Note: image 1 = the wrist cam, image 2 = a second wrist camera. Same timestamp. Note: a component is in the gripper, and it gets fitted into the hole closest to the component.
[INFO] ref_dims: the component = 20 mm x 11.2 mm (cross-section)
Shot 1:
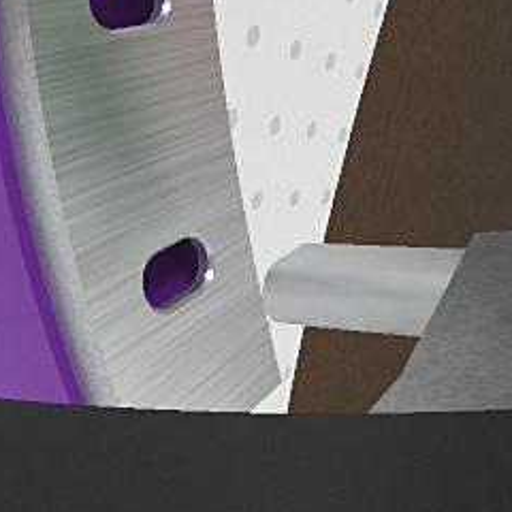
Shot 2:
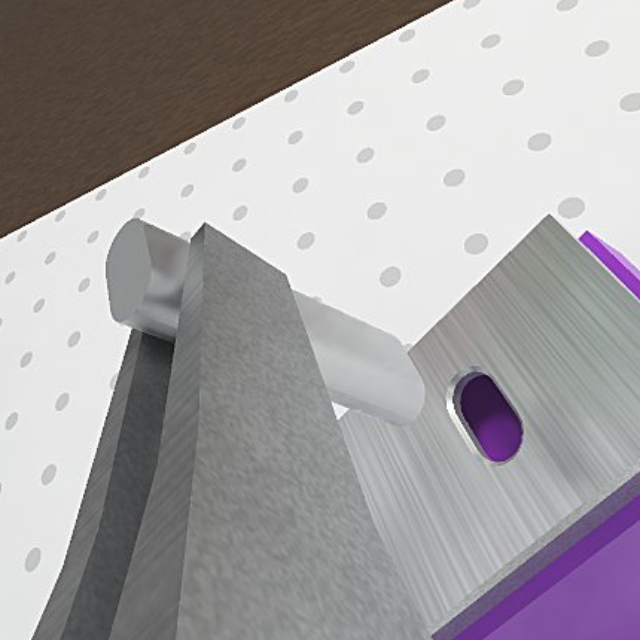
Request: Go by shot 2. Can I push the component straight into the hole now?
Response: Yes. It's lined up and straight, so slide it straight in.

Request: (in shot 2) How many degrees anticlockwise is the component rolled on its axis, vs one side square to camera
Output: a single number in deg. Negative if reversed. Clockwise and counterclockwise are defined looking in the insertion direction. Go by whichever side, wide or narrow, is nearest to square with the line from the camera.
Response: -34
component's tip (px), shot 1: (293, 281)
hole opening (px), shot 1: (180, 272)
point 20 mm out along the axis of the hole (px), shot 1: (254, 278)
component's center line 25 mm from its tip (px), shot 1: (415, 290)
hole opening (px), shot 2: (482, 413)
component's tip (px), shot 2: (391, 377)
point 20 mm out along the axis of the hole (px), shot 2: (423, 389)
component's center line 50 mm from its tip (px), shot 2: (192, 294)
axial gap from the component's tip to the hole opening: 29.6 mm
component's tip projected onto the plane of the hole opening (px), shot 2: (482, 415)
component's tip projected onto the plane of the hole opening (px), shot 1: (179, 272)
